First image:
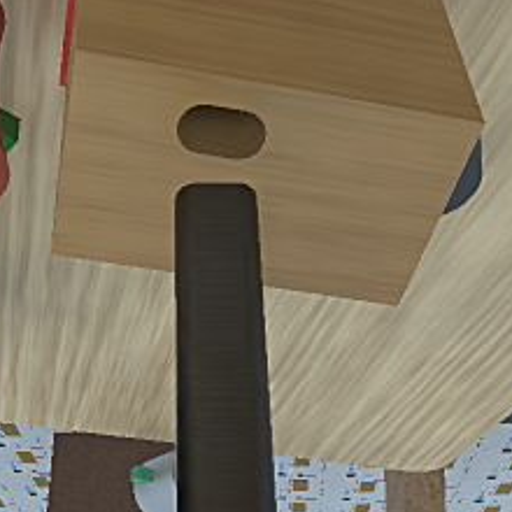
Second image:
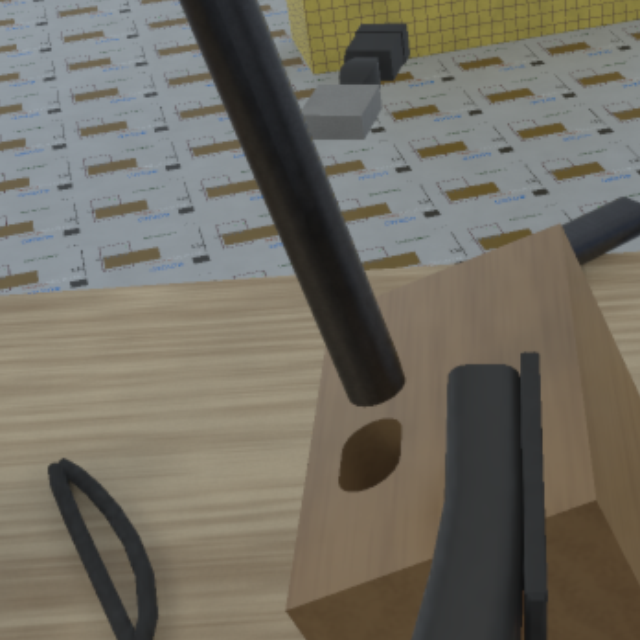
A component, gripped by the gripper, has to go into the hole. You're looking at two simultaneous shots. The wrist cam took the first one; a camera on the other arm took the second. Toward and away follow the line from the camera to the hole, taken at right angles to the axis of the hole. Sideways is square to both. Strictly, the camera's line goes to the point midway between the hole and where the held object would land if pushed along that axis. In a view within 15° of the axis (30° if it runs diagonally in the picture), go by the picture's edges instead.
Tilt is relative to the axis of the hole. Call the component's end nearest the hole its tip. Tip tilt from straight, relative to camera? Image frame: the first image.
7.0° toward the camera.
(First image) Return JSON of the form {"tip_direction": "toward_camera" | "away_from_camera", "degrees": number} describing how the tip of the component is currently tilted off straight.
{"tip_direction": "toward_camera", "degrees": 7.0}
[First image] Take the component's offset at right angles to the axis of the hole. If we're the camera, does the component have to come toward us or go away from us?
toward us
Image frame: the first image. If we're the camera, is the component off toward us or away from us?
away from us
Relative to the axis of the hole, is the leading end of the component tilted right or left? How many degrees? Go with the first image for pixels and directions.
1.2° right
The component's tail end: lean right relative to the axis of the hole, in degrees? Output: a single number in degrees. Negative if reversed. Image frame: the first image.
-1.2
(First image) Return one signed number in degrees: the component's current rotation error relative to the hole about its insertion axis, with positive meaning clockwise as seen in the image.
-11.4
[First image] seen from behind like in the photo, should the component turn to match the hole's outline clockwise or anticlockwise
clockwise
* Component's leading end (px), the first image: (215, 199)
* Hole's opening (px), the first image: (221, 132)
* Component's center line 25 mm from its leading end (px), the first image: (219, 299)
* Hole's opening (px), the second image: (370, 454)
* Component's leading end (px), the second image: (374, 378)
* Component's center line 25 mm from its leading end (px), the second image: (312, 227)
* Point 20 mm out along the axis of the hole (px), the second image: (307, 350)
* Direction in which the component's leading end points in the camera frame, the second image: [0.28, 0.81, 0.52]
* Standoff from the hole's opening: 12 mm
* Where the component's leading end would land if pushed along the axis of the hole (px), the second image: (410, 439)
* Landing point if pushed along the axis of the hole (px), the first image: (213, 163)
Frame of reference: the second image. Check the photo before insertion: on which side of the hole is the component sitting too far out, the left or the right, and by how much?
The right, 6 mm
